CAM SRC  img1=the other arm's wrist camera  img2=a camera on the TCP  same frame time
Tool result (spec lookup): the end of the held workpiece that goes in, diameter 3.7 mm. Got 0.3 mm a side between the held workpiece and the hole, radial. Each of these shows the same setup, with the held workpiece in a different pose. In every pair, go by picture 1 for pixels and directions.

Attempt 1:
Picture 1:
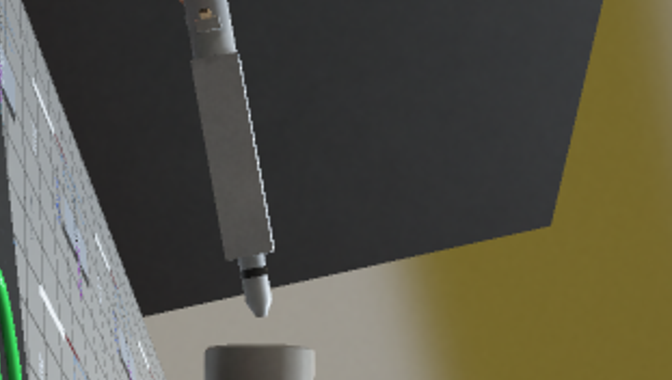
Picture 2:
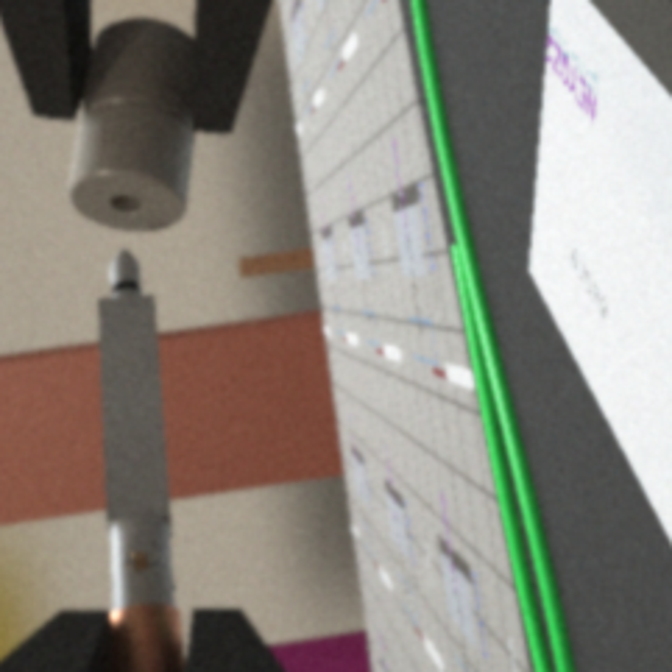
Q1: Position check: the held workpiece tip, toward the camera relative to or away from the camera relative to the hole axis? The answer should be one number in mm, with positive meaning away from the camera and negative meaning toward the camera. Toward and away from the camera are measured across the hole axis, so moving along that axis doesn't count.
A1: 3.8
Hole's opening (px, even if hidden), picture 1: (259, 348)
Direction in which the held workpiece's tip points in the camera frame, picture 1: [0.18, 0.98, -0.08]
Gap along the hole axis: 4.7 mm

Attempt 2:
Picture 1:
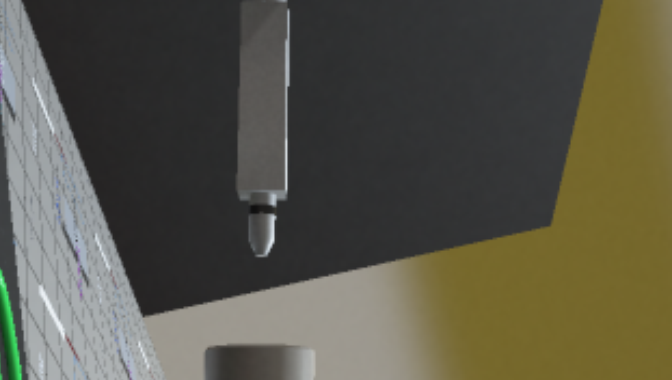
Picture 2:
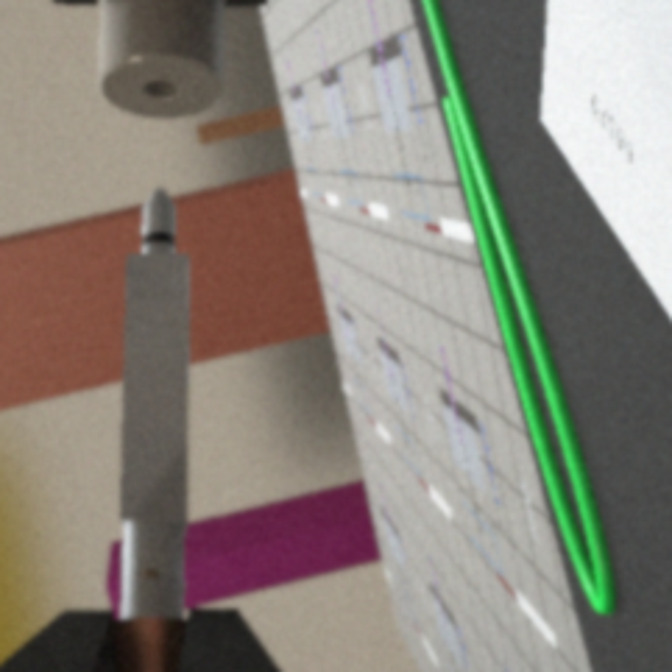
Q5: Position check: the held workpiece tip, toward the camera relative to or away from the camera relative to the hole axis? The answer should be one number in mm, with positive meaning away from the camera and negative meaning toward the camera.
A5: 0.0
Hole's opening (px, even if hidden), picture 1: (259, 348)
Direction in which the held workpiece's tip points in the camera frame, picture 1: [0.00, 0.97, -0.26]
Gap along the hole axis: 12.9 mm

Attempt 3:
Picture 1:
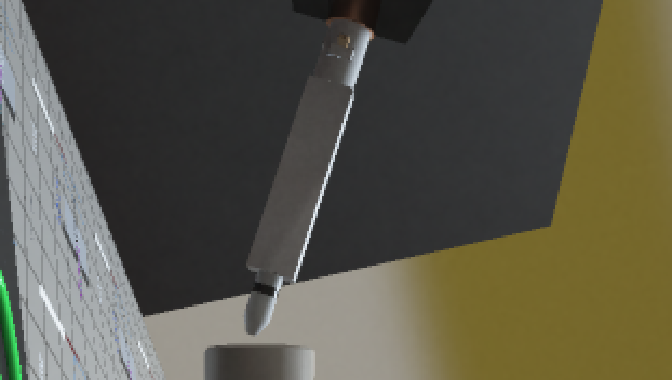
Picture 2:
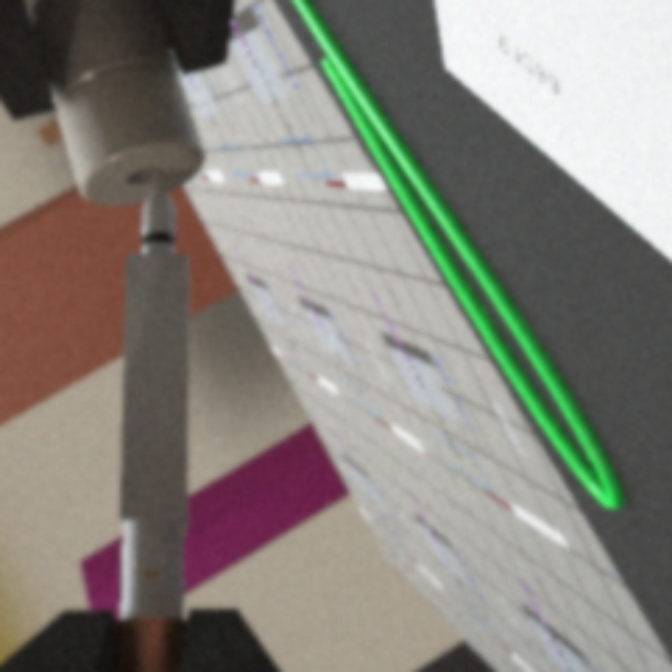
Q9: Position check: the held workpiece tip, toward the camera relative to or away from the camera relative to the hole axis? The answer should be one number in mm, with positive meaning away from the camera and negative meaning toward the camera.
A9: 0.7
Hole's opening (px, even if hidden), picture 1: (259, 348)
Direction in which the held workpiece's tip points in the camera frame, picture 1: [-0.30, 0.93, -0.22]
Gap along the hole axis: 1.9 mm

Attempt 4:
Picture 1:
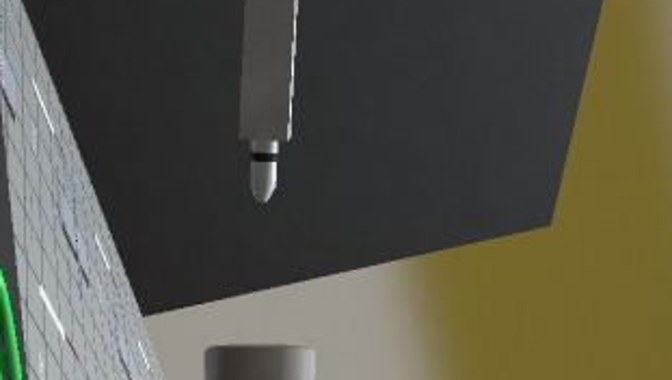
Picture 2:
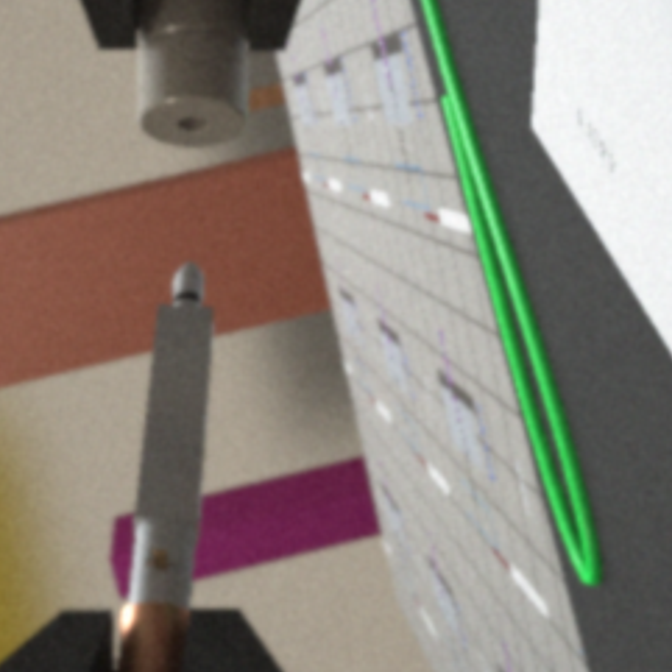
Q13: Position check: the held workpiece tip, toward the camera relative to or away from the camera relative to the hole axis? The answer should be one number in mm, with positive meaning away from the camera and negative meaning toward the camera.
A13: -1.4
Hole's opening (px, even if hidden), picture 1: (259, 348)
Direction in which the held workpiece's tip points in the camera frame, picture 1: [-0.06, 0.99, 0.11]
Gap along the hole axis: 20.4 mm

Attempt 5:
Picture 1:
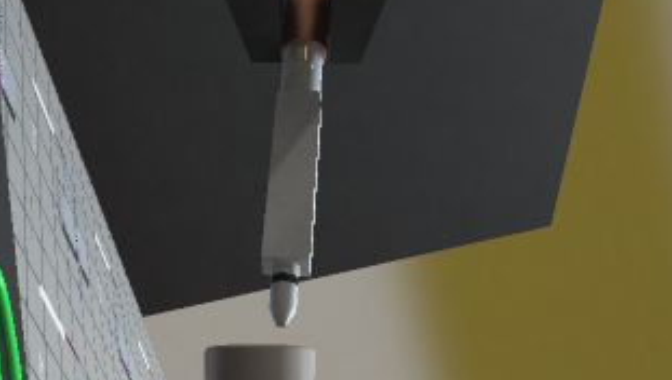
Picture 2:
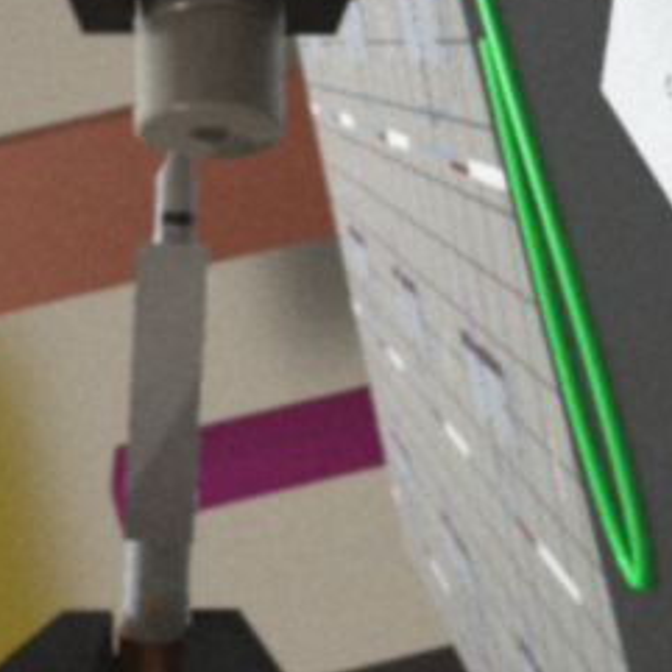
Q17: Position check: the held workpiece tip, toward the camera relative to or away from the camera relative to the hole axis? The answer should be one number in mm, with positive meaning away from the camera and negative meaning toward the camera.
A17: -2.7
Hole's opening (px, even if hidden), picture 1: (259, 348)
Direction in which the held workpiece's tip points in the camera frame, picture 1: [-0.05, 0.85, -0.53]
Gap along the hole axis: 2.9 mm
